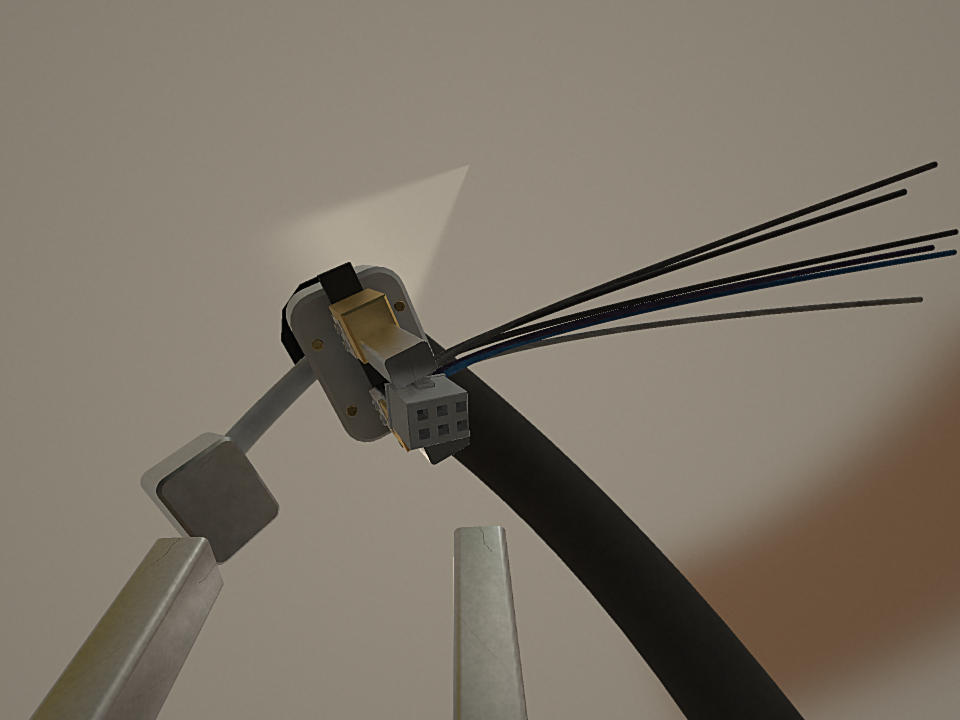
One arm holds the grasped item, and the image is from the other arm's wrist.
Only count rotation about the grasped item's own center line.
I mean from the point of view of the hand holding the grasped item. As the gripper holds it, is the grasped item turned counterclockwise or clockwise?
Counterclockwise
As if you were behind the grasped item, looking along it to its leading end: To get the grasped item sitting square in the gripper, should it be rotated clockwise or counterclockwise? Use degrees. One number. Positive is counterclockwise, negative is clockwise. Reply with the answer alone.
-19
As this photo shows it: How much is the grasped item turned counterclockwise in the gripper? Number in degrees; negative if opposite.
-19
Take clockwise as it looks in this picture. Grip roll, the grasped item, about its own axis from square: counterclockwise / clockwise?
Clockwise
